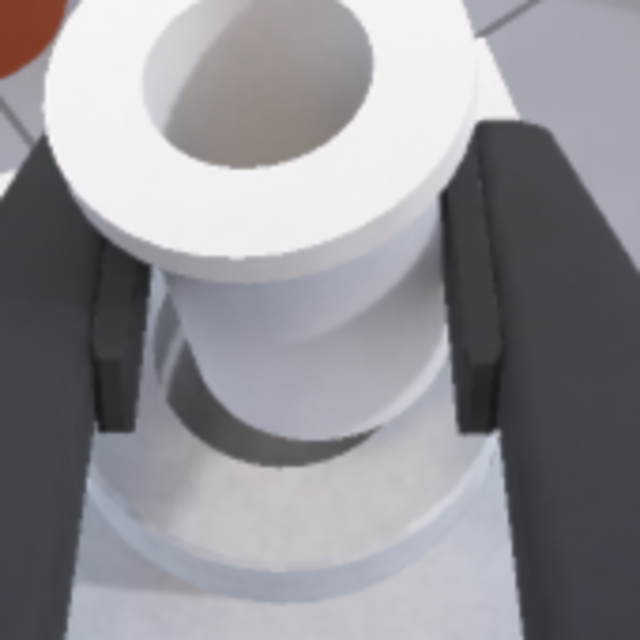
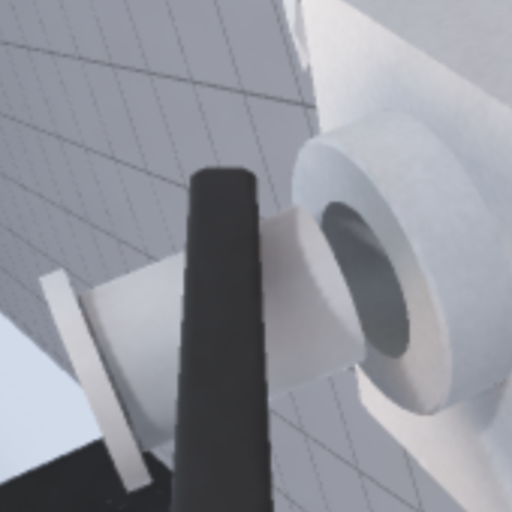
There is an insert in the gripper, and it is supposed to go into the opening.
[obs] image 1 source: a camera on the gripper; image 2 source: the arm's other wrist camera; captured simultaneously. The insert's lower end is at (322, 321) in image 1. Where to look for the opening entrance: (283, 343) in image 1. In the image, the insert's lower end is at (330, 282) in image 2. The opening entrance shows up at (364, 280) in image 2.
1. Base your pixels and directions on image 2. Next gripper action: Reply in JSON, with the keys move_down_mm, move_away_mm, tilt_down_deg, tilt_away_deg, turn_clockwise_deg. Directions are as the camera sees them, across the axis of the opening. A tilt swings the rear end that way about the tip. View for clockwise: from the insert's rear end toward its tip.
{"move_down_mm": 0.9, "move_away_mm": 1.8, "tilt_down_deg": 1, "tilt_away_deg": -11, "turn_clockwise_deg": 0}
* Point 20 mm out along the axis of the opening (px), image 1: (281, 168)
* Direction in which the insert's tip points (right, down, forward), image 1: [0.13, 0.53, 0.84]
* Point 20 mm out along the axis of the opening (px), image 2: (144, 377)
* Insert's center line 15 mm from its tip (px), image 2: (157, 354)
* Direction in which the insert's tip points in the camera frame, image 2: [0.92, -0.38, 0.07]
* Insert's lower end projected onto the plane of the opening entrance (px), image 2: (366, 266)
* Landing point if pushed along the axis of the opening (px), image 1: (321, 346)
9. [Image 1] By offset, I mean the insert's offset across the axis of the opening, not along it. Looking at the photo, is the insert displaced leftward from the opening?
No
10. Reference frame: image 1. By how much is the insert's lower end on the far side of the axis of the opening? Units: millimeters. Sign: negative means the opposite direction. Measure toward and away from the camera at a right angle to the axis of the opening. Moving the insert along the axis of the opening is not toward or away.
-0.2
